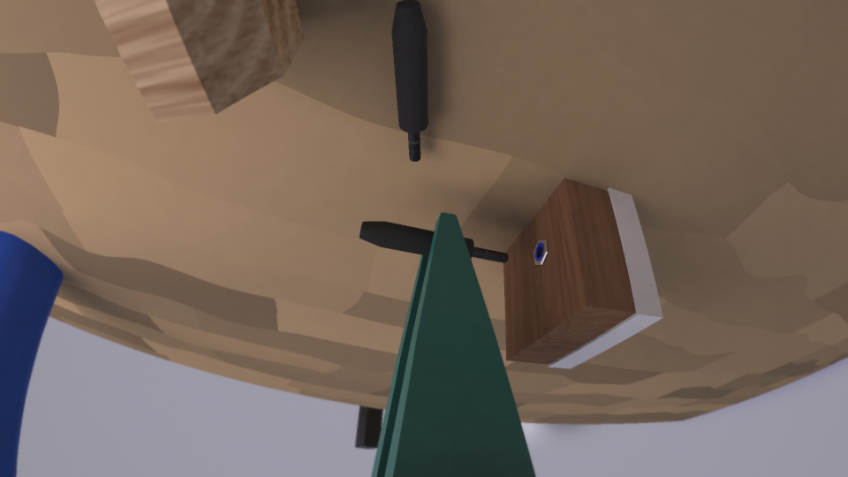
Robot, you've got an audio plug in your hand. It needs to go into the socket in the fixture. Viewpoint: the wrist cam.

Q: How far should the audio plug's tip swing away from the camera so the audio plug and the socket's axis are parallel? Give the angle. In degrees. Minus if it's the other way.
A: -3

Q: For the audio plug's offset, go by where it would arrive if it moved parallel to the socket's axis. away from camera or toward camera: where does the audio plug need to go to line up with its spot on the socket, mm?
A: toward camera, 4.2 mm

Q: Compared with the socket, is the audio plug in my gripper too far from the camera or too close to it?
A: It's too far from the camera.
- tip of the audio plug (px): (506, 258)
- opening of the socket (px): (539, 251)
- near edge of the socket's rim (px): (542, 252)
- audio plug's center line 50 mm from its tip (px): (361, 229)
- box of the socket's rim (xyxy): [536, 245, 542, 257]
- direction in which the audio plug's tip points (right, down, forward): [0.96, 0.19, 0.22]
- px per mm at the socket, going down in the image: 2.9
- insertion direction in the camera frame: [0.97, 0.19, 0.17]

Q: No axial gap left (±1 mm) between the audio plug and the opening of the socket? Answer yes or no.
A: no
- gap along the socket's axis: 9.9 mm
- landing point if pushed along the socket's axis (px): (531, 263)
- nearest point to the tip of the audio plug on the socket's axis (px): (513, 246)
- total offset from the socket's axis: 6.1 mm
